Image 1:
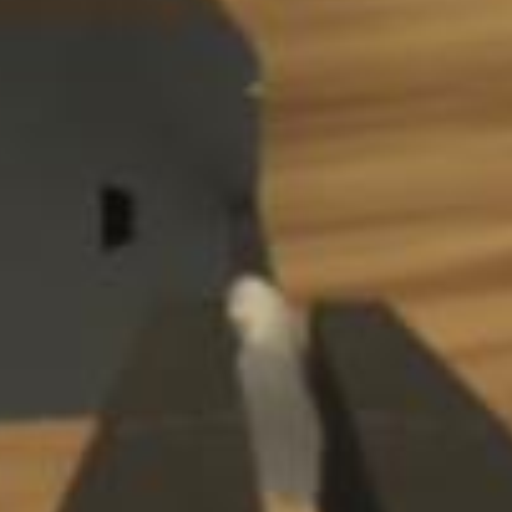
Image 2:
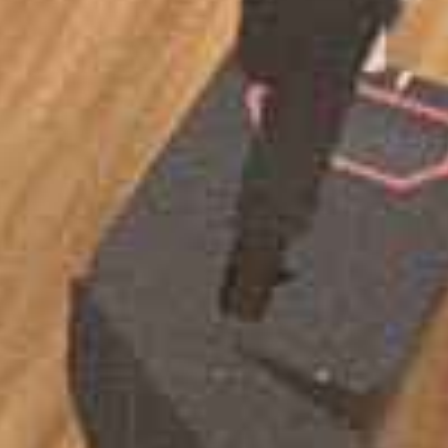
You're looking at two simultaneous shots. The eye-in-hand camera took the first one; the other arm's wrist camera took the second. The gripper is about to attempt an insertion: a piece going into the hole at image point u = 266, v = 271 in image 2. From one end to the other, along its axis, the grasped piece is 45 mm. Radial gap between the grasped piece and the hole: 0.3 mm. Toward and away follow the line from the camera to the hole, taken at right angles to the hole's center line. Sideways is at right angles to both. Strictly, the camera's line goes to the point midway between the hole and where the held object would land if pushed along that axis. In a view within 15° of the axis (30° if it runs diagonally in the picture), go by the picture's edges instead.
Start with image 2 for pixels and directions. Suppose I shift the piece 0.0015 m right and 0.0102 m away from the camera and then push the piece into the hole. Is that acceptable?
No. Swing the piece's rear end 2.3 degrees left and 7.3 degrees towards the camera, pivoting on its leading end. Roll it 17.0 degrees clockwise, as seen from its rear end. Then make that move, and push it straight in.
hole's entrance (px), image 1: (118, 217)
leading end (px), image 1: (247, 218)
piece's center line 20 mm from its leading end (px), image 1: (259, 298)
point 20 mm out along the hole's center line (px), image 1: (151, 298)
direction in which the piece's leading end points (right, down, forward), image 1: [0.00, -0.37, 0.93]
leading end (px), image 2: (240, 312)
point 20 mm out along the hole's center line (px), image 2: (302, 134)
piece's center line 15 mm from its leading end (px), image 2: (275, 200)
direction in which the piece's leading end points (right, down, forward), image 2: [-0.06, 0.73, 0.68]
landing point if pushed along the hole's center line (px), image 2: (235, 333)
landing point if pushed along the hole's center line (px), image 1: (240, 206)
